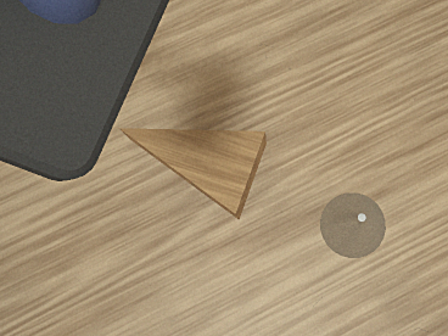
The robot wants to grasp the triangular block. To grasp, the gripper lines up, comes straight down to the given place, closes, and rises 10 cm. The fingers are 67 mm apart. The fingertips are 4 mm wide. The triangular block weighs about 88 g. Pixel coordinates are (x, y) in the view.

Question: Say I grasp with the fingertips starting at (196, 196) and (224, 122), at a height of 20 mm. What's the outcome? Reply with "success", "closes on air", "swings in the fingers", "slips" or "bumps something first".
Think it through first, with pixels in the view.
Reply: Way in: clear.
The fingers overlap it by 17 mm from their tips.
Width at the pads: 48 mm
Once gripped, the pads press on it about 15° from head-on.
Weight: about 88 g
Center of mass: (209, 162), 1 mm horizontally from the middle of where it's gripped
The pads can hold that.
Answer: success
